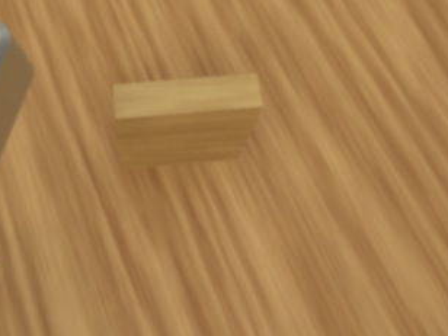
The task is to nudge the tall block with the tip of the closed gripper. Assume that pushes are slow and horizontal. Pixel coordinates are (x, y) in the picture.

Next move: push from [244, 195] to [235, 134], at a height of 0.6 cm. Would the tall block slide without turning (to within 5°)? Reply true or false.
false
